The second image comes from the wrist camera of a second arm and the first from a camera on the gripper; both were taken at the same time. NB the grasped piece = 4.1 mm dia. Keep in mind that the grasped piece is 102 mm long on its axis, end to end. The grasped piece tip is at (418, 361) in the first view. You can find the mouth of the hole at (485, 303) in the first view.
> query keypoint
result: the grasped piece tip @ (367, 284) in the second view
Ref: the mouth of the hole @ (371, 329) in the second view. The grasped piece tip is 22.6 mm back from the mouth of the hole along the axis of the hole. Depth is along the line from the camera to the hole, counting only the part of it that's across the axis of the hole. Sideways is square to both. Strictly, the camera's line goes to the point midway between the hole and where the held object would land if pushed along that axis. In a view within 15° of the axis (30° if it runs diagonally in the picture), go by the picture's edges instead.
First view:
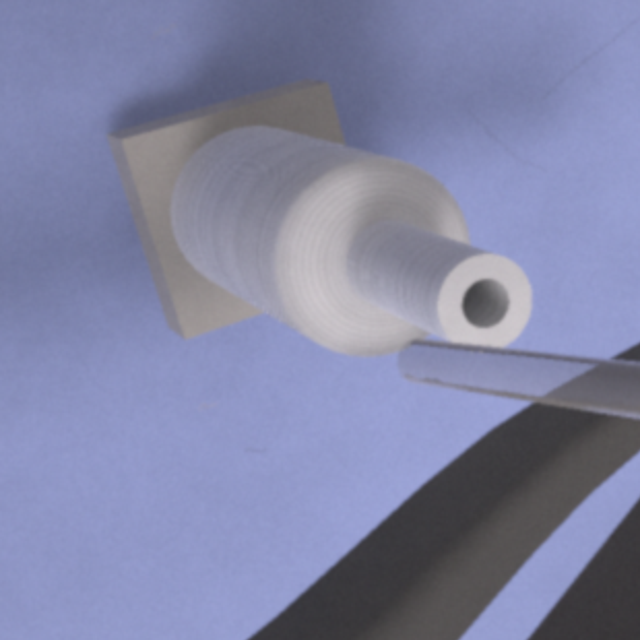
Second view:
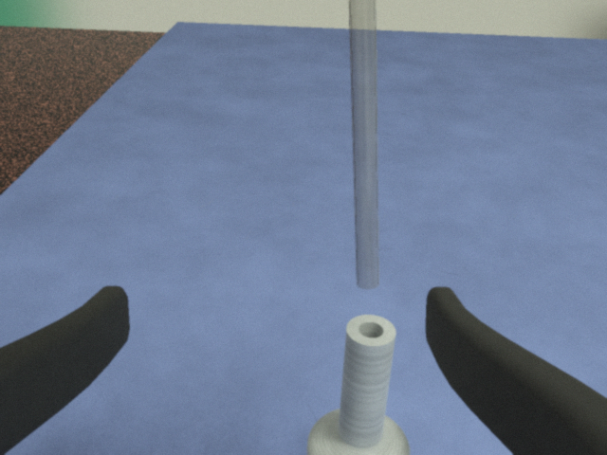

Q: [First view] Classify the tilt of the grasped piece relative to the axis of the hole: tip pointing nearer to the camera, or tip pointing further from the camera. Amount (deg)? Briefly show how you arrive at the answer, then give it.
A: Tip at (418, 361)
30 mm back along its center line: (585, 383)
If it were straight, that would be at (553, 433)
The difference has a component of 9.5 px further from the camera
At about 11.41 px/mm, that's 9.5 / 11.41 = 0.8 mm
Its rear end leans asin(0.8 / 30) = 2° that way, so its tip points nearer to the camera
=> 2° nearer

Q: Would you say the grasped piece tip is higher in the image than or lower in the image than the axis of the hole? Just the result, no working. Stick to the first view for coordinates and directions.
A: Lower

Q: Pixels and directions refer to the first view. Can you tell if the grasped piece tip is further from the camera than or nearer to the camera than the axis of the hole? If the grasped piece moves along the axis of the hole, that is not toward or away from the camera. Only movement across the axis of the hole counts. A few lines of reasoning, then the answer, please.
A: The first view: tip at (418, 361), hole at (485, 303)
The second view: tip at (367, 284), hole at (371, 329)
Let g be the gap along the axis, d the offset away from the first view's camera, and s the offset downward in the first view
s ≈ 7.9 mm
In the first view it looks -3.5 mm out along the axis: 0.41 g + 0.91 d - 0.05 s = -3.5
In the second view it looks 8.0 mm out along the axis: 0.78 g + 0.51 d - 0.36 s = 8.0
Solving: g = 22.9 mm, d = -13.7 mm
=> Nearer
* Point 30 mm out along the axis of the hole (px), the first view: (608, 354)
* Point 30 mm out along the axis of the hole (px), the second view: (384, 208)
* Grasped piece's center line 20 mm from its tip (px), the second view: (365, 177)
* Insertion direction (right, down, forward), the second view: [-0.03, 0.87, 0.50]
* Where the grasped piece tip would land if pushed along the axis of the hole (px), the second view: (358, 378)
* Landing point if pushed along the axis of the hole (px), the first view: (341, 320)

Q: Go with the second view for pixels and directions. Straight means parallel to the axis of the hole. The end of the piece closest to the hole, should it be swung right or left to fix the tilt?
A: It should be swung left.
